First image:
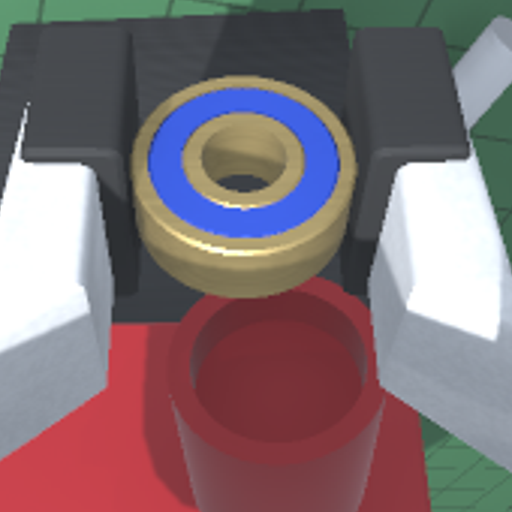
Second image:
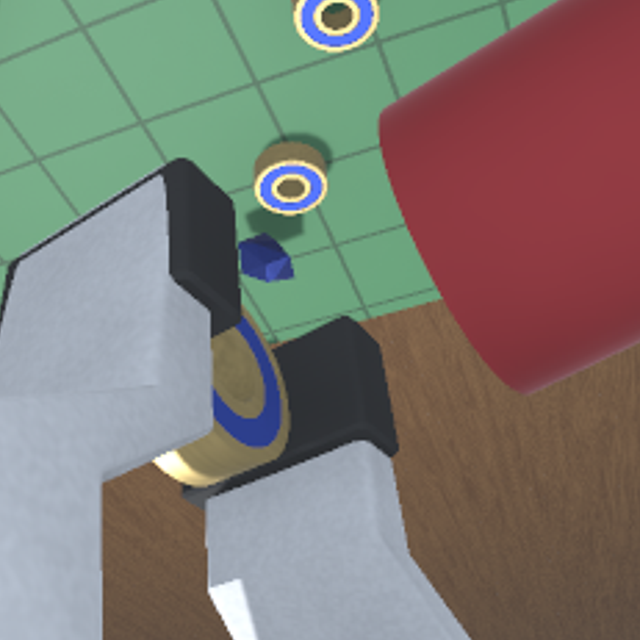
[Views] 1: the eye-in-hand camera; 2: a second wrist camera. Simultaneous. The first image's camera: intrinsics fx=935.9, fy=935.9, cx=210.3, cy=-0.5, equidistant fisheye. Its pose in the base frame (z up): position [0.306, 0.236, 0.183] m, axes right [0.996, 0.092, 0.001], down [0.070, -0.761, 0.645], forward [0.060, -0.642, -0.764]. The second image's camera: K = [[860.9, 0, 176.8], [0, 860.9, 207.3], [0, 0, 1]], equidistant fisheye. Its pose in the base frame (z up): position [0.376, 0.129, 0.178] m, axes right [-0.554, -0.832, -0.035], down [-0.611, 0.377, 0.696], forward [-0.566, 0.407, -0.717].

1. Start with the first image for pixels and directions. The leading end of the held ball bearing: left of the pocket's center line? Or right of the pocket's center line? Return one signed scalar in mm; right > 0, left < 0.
-3.3
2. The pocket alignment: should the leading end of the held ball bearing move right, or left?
right
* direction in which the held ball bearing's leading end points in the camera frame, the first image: [0.00, 0.74, 0.68]
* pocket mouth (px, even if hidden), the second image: (466, 245)
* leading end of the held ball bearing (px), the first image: (241, 206)
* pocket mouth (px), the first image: (278, 362)
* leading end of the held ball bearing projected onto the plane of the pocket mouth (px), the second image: (477, 242)
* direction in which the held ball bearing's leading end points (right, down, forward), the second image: [0.78, -0.46, -0.43]
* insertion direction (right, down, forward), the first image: [0.06, 0.76, 0.64]
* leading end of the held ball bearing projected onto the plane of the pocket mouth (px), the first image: (250, 343)
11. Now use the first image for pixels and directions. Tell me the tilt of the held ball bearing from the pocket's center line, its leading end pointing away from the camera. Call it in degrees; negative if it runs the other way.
2
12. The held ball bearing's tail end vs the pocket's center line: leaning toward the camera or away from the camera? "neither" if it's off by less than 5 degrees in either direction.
neither
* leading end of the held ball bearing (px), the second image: (233, 366)
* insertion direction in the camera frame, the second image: [0.74, -0.47, -0.49]
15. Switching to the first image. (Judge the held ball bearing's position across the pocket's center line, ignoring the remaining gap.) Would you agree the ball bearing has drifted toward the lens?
No
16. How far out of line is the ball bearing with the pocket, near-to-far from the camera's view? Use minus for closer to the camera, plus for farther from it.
+2.8 mm
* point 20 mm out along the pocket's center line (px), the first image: (277, 271)
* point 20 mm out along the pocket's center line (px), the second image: (274, 344)
